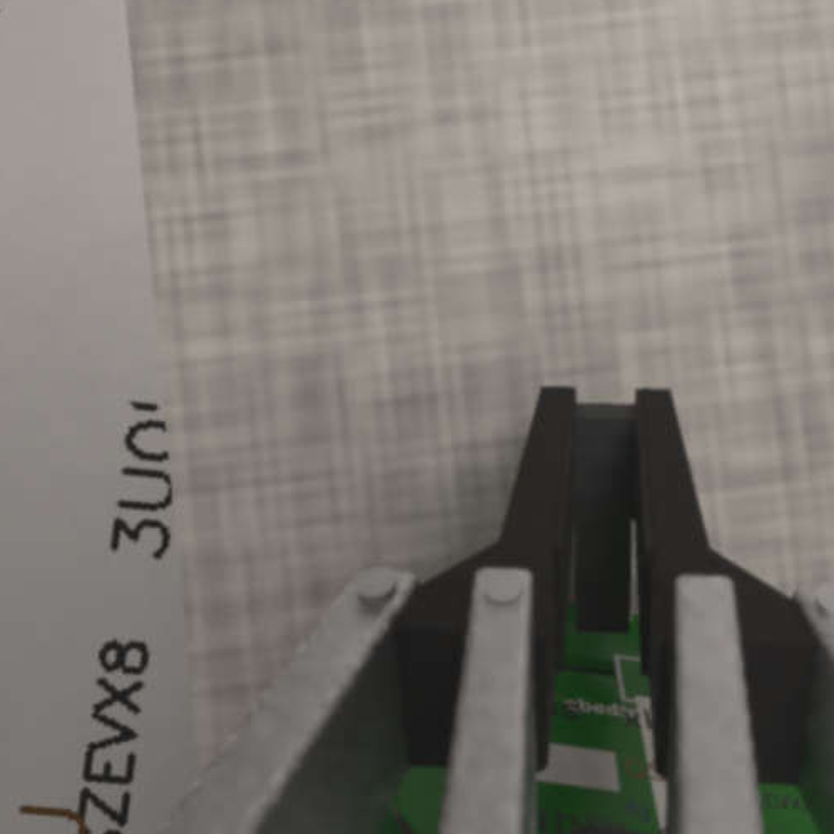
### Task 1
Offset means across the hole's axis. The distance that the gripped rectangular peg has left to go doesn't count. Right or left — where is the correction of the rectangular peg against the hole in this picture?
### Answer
Left
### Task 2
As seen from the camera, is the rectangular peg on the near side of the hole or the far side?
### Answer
far
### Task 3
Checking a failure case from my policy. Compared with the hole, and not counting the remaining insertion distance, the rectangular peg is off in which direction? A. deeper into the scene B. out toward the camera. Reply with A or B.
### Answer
A
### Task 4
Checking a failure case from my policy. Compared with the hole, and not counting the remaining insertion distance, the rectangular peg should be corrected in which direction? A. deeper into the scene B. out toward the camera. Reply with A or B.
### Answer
B
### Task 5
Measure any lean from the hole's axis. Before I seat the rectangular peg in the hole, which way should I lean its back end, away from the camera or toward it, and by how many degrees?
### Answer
Away from the camera, by 21 degrees.
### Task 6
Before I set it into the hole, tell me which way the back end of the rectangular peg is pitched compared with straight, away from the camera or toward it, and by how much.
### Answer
Toward the camera by 21°
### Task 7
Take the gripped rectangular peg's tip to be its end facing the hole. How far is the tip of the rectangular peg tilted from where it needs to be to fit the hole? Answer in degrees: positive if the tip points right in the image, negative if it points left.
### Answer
+7°
